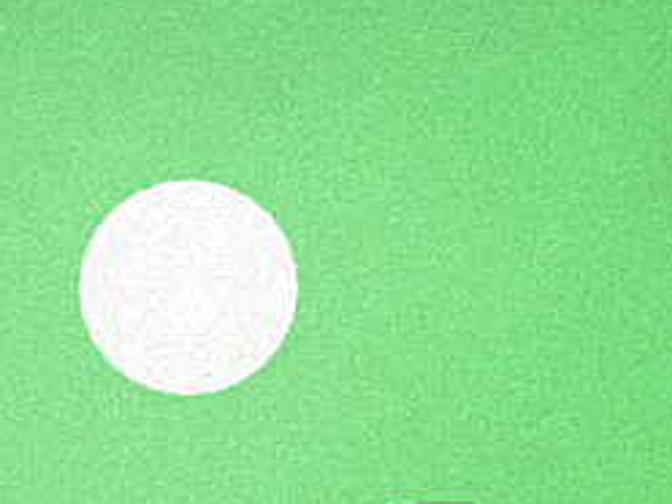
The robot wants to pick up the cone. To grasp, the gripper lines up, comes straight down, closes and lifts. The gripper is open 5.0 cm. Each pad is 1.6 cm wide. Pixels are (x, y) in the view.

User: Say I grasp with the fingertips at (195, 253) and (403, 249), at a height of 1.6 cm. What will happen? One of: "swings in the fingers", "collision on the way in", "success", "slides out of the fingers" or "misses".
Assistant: collision on the way in
